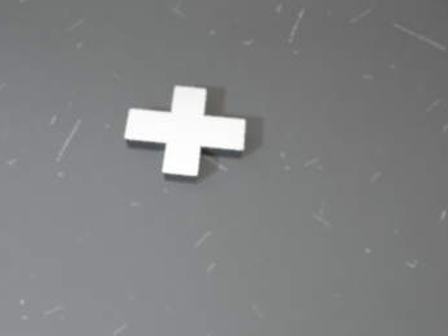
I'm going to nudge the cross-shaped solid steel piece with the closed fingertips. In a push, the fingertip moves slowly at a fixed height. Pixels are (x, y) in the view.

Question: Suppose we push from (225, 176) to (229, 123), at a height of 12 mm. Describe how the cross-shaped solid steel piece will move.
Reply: It slides, and turns counterclockwise by about 30° (seen from above).
